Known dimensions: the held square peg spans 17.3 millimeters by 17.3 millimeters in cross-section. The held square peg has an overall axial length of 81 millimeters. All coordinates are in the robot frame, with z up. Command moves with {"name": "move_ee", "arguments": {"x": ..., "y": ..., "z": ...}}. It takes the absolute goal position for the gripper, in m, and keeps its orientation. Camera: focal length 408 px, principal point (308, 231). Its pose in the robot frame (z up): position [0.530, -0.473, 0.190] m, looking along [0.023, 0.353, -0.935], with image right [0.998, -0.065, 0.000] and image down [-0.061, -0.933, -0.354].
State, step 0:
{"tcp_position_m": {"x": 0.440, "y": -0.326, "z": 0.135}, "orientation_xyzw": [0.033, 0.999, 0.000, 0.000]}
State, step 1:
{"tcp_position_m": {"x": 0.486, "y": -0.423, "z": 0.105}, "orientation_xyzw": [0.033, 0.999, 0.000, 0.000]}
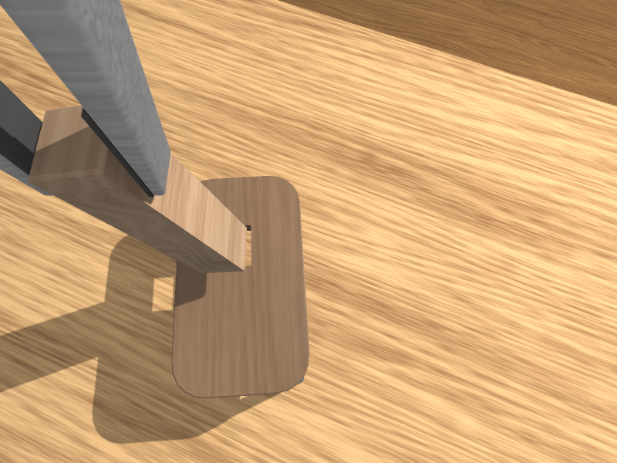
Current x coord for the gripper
0.486
